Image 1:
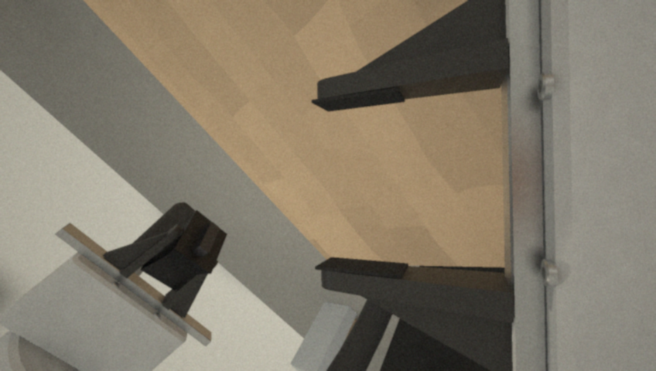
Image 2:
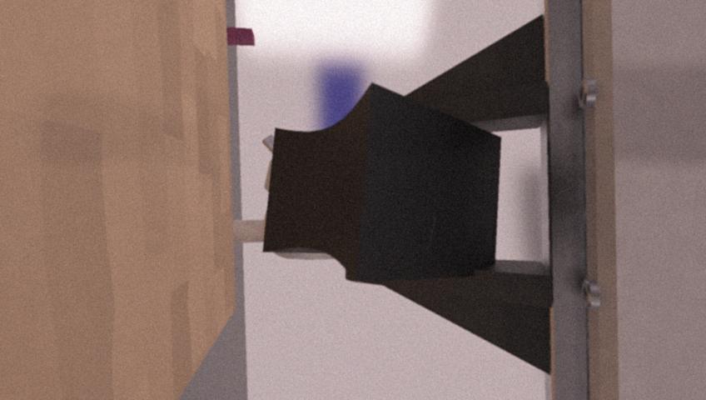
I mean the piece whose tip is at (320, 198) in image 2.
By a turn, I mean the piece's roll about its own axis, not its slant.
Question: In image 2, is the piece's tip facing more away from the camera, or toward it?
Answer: Away
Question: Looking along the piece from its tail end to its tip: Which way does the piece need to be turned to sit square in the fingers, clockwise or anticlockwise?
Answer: Anticlockwise
